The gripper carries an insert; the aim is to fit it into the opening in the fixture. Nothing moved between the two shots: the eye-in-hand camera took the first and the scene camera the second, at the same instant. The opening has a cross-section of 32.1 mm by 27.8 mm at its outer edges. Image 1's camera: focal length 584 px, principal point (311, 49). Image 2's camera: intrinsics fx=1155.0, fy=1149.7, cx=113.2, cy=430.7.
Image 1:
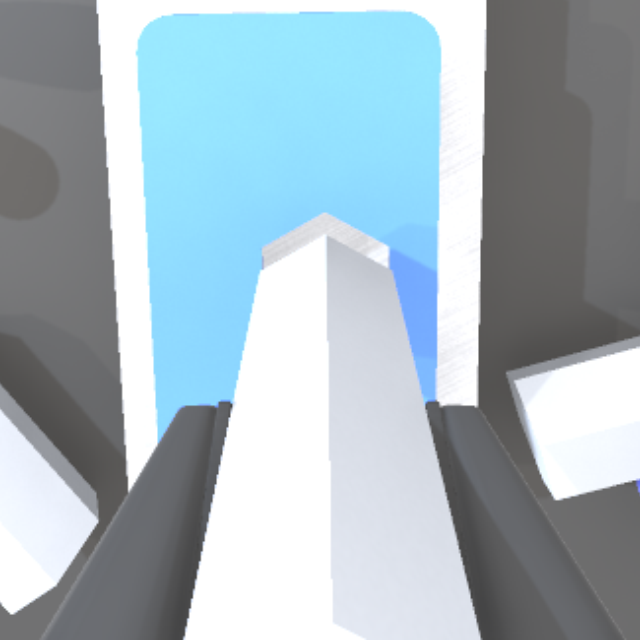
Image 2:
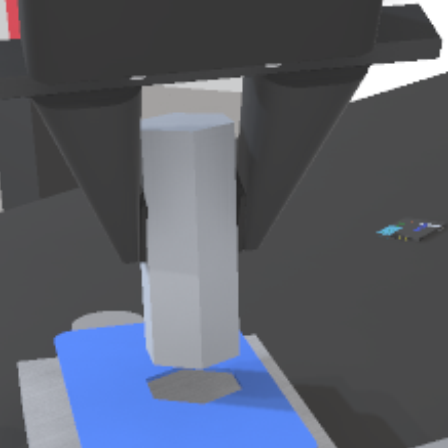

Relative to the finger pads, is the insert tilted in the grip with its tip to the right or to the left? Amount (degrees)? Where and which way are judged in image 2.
0°
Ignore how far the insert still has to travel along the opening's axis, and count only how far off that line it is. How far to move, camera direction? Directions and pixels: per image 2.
0.7 mm toward the camera.
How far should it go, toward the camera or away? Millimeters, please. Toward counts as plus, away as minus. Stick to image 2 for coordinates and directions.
+0.7 mm
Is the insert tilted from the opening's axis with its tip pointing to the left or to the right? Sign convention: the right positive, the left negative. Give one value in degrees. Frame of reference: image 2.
0
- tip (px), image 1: (326, 306)
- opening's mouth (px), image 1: (325, 282)
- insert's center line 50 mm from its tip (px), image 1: (330, 551)
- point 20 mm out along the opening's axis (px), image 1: (326, 339)
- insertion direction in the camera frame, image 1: [0.02, -0.13, 0.99]
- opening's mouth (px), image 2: (193, 383)
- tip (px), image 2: (192, 351)
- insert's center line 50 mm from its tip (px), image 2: (185, 190)
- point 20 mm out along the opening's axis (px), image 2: (191, 323)
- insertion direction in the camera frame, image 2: [0.07, 0.90, 0.43]
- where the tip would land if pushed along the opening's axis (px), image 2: (193, 382)
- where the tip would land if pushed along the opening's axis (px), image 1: (326, 279)
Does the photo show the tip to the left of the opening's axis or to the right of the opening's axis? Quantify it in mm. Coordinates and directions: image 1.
right, 0.1 mm
